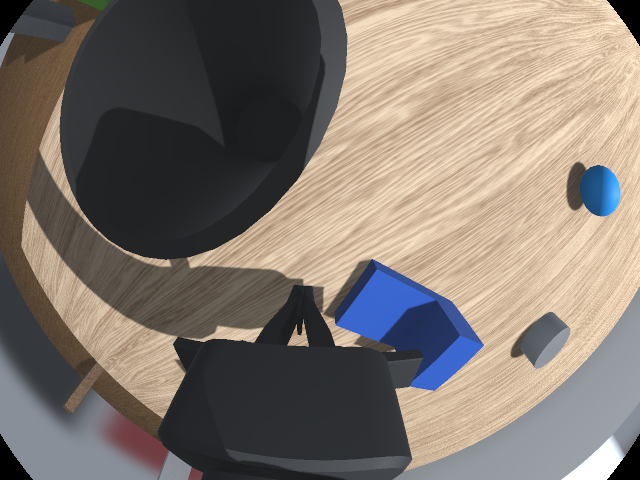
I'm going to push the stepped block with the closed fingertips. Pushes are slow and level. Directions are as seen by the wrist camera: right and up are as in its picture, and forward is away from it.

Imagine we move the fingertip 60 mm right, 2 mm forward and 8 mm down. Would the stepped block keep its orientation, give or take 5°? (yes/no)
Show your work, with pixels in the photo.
The push goes from [303, 294] to [396, 303].
In the photo, it goes mostly right.
The center of mass is at [417, 329]. Projected to the push's height, it's at [413, 322].
The push's line passes above the center of mass.
Pushing right, above the center of mass, turns it clockwise.
Answer: no
